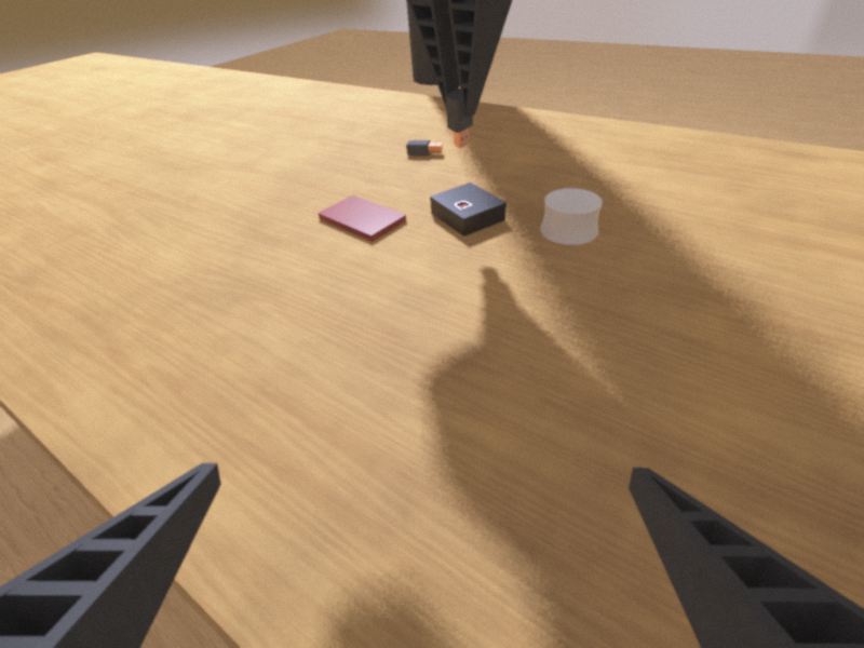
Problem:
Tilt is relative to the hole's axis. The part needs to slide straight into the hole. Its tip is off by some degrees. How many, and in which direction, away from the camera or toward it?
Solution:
12 degrees, away from the camera.
